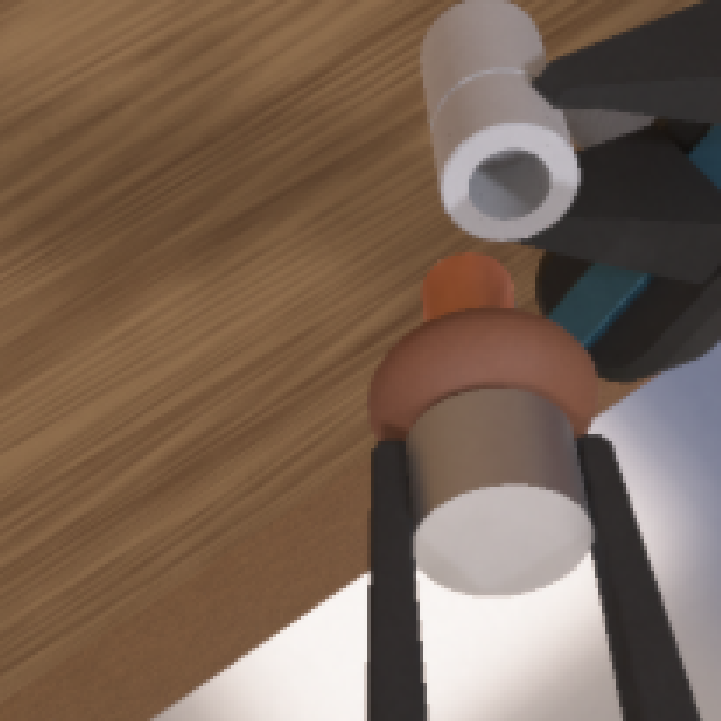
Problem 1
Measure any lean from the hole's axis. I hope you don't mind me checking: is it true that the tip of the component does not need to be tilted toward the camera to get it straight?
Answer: Yes
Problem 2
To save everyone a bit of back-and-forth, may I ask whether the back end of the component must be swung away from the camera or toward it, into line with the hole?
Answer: Toward
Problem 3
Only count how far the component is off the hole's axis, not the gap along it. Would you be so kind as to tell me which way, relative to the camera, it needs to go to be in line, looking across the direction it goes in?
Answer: Away from the camera
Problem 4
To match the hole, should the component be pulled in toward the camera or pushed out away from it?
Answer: Pushed out
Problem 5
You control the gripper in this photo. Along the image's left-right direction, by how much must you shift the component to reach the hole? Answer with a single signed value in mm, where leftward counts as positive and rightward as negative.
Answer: -8.0 mm
